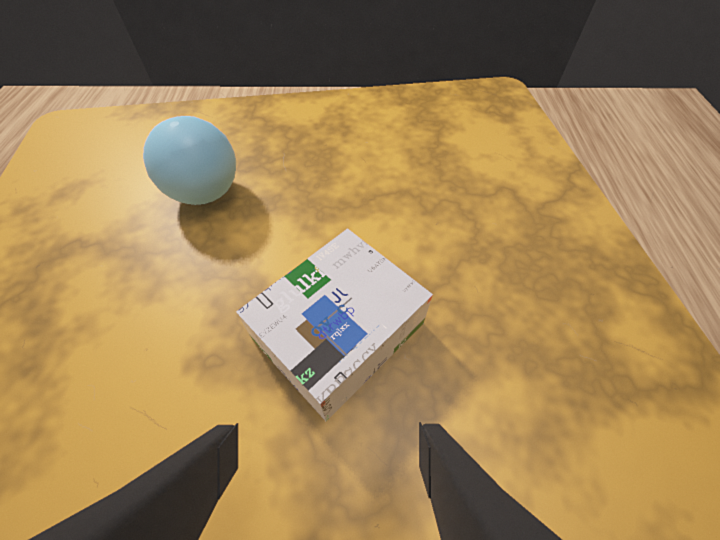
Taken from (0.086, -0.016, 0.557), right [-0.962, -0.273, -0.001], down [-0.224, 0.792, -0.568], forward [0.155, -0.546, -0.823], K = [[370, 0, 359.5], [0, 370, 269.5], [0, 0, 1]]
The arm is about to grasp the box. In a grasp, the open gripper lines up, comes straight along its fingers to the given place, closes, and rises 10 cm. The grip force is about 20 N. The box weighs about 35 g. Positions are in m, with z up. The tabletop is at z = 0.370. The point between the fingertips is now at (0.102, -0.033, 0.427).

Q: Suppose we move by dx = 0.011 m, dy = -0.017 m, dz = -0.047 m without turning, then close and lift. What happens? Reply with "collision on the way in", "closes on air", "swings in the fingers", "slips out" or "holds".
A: slips out
